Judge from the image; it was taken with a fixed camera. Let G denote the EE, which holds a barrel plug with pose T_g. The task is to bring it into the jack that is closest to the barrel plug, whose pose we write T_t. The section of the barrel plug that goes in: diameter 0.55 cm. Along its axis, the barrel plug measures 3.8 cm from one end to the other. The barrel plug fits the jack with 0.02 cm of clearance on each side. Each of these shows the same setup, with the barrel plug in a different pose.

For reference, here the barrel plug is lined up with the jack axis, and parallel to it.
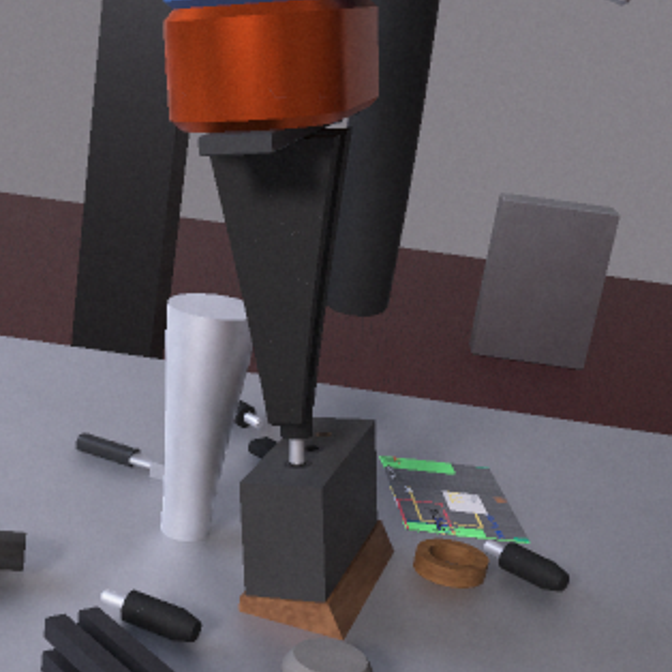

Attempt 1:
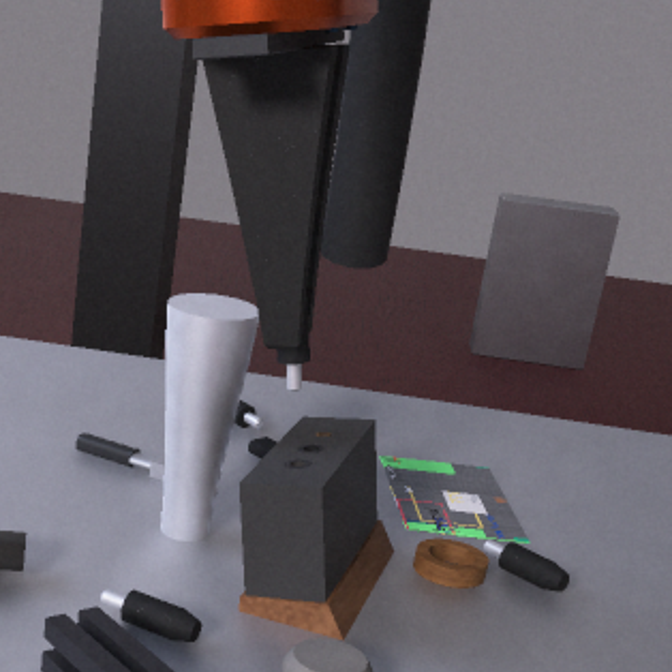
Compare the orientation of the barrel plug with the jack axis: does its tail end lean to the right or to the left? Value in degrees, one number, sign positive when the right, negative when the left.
0
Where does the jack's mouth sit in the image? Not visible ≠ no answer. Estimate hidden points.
(297, 464)
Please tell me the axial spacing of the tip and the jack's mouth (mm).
28.4 mm

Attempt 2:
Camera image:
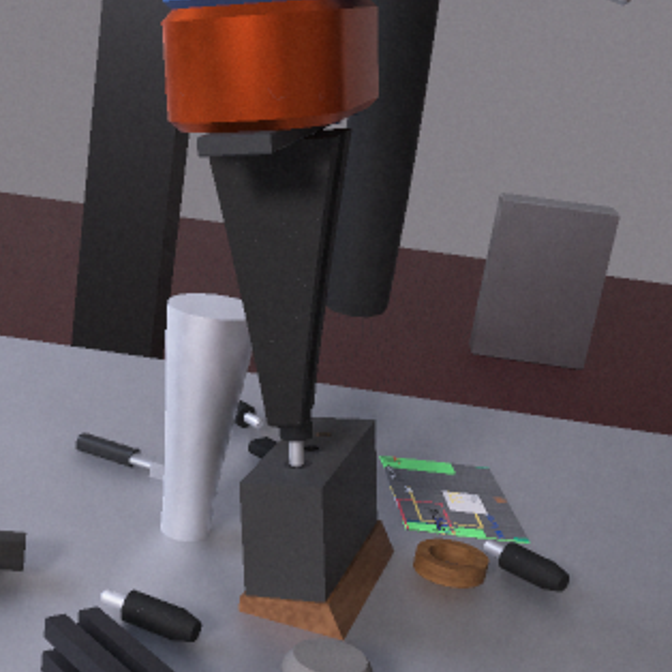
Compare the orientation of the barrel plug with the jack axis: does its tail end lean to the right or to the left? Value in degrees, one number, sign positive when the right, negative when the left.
0
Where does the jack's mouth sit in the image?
(297, 464)
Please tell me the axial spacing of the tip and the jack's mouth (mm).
0.2 mm

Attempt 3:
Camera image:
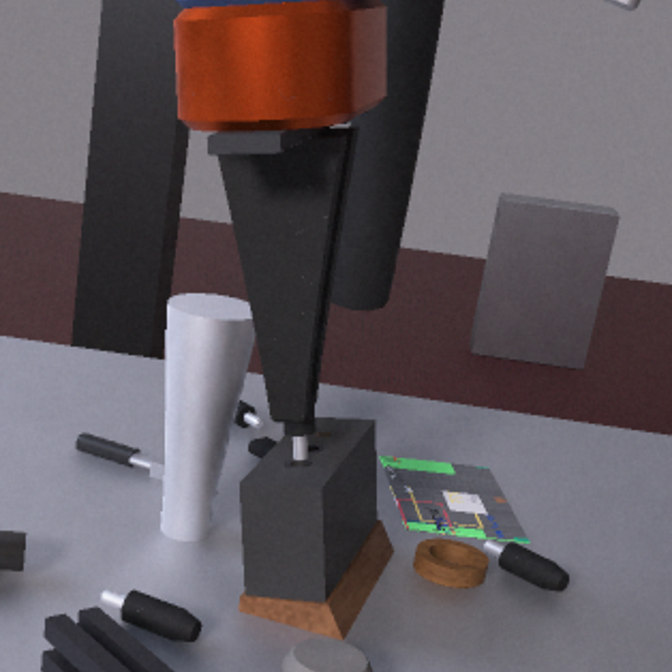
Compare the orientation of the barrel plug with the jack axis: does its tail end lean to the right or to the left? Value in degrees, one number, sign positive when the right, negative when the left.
-1
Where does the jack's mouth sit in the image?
(297, 464)
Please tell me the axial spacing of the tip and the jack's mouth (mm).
0.2 mm

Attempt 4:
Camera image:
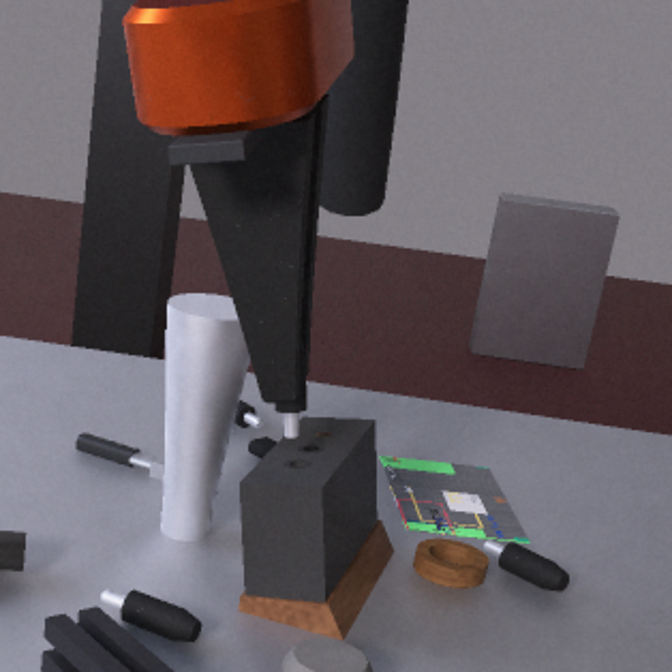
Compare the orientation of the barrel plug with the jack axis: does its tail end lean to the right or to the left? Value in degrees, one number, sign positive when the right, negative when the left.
0
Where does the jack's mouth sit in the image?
(297, 464)
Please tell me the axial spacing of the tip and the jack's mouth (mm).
10.4 mm

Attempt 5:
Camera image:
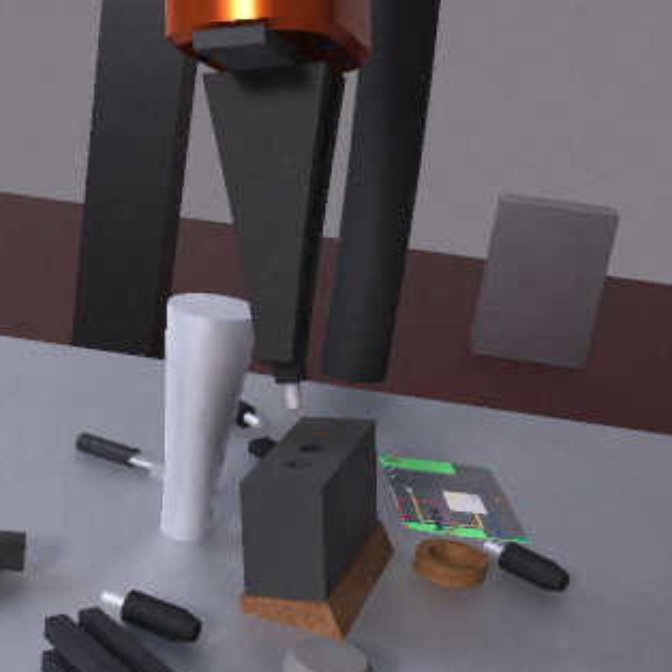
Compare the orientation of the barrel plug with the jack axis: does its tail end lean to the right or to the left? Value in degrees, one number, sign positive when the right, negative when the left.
-5
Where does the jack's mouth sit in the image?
(297, 464)
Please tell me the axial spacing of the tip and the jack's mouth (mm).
21.0 mm
